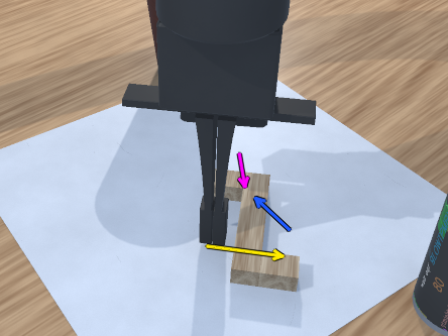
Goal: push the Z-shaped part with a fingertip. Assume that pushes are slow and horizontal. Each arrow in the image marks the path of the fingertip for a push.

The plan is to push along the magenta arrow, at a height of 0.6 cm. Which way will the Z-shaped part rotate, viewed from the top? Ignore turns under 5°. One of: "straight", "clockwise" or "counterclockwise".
straight
